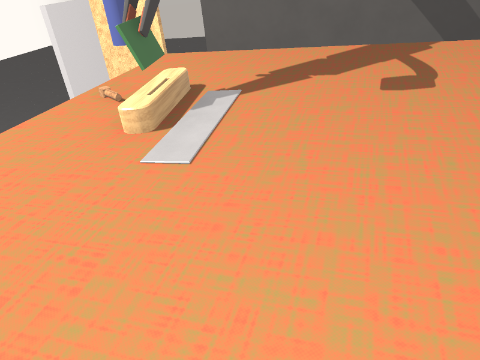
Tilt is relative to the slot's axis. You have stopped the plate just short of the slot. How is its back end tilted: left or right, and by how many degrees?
Left, 20°
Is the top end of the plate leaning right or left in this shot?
Left.
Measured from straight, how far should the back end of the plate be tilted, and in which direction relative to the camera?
8°, toward the camera
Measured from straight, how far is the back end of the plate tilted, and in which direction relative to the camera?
8°, away from the camera
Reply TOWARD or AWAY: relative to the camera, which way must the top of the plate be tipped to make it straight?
TOWARD
